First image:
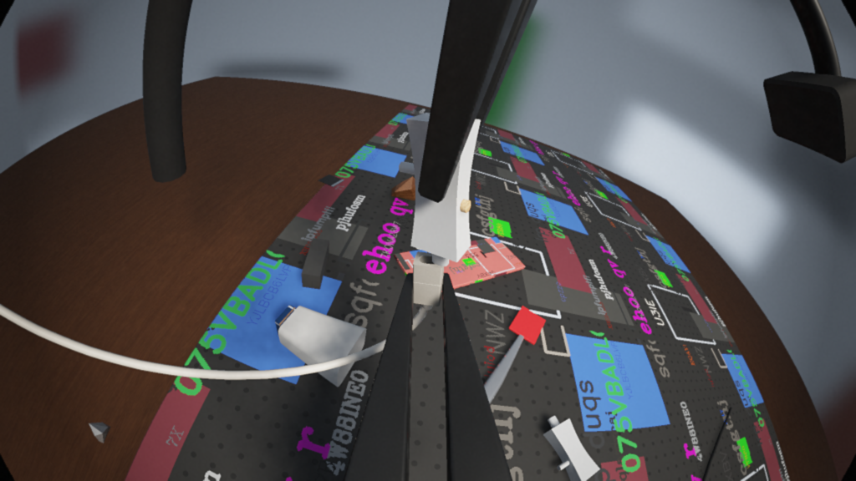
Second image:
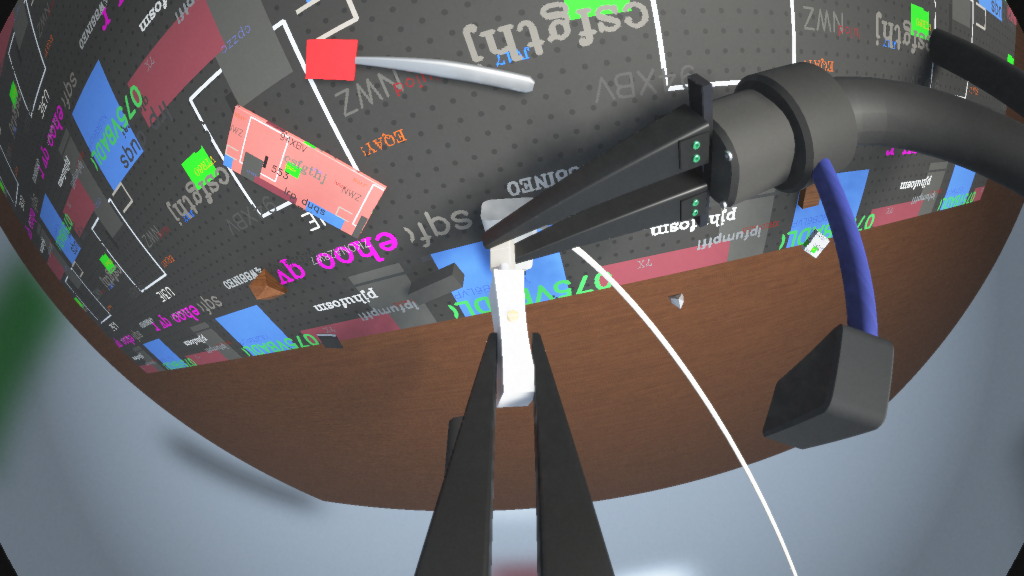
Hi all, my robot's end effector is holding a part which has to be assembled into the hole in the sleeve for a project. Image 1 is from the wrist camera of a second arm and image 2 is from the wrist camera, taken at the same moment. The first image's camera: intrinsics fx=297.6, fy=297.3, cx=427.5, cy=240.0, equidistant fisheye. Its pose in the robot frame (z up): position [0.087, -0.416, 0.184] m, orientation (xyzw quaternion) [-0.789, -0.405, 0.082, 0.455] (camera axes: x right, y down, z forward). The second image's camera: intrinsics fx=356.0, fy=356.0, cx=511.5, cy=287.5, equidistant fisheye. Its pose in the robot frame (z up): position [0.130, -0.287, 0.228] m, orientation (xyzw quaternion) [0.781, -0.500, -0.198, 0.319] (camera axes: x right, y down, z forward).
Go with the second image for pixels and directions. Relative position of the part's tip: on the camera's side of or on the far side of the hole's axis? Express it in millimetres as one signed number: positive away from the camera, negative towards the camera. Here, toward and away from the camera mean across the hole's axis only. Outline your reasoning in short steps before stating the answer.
The second image: tip at (503, 267), hole at (503, 274)
The first image: tip at (440, 262), hole at (429, 259)
Let g be the gap along the axis, d the offset away from the second image's camera, and s the offset to the right in the second image
s ≈ 0.2 mm
In the second image it looks -2.9 mm out along the axis: 0.81 g + 0.59 d = -2.9
In the first image it looks 4.9 mm across the axis (right is positive): -0.94 d - 0.34 s = 4.9
Solving: g = 0.3 mm, d = -5.3 mm
Answer: -5.3
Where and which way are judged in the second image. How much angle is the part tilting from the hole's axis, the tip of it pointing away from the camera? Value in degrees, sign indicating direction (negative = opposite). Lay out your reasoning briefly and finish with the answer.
If it were straight, the part would be seen about 53° from end-on
It's seen about 54° from end-on
Its tail end leans 54 - 53 = 1° away from the camera, so its tip points towards the camera
Answer: -1
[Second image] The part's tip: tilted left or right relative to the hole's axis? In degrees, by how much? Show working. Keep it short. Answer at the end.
Tip at (503, 267)
50 mm back along its center line: (513, 371)
If it were straight, that would be at (507, 370)
The difference has a component of 6.5 px right
At about 2.56 px/mm, that's 6.5 / 2.56 = 2.5 mm
Its tail end leans asin(2.5 / 50) = 3° that way, so its tip points left
Answer: 3° left
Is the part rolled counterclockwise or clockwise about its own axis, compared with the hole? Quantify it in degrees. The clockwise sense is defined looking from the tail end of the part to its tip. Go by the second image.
21° clockwise
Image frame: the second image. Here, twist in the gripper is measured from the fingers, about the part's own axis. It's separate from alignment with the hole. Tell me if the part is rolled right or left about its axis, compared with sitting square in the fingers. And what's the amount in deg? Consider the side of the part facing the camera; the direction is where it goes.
10° right
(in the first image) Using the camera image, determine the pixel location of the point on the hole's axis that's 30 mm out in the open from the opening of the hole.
(431, 197)
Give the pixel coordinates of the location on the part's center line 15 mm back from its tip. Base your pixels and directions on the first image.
(441, 233)
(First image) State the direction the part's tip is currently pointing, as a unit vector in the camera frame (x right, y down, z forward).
[0.00, 0.81, 0.58]
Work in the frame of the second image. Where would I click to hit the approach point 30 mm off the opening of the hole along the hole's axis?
(505, 330)
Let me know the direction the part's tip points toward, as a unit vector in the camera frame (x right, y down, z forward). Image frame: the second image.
[-0.09, -0.84, 0.54]
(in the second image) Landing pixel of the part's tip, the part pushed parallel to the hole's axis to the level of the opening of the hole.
(503, 267)
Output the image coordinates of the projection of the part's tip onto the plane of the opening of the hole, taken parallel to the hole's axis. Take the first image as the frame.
(440, 262)
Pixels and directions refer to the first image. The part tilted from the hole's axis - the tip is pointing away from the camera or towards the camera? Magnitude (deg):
2° away
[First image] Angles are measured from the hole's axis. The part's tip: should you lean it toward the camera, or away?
toward
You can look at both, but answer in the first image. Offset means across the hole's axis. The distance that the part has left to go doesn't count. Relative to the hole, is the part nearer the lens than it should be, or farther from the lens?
Nearer
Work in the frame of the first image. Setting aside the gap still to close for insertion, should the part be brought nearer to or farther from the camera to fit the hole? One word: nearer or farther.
farther
